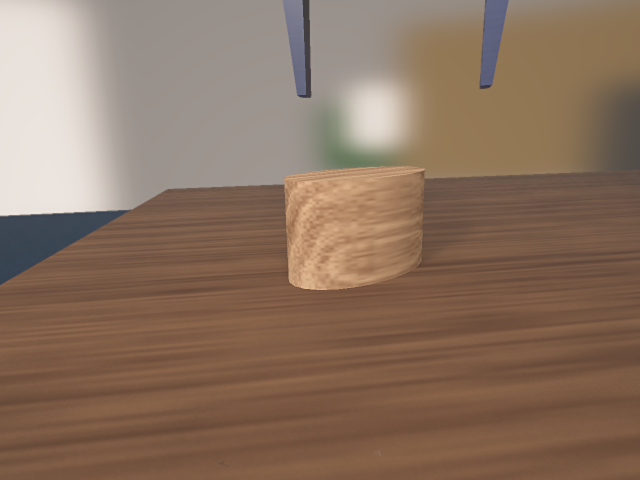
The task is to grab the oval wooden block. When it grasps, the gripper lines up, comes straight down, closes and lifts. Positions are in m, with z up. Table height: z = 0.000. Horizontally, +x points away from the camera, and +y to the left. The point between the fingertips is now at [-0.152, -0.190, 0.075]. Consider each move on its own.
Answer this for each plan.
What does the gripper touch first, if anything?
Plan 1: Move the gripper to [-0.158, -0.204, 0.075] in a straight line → Nothing
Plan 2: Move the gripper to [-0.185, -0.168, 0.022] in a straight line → Nothing
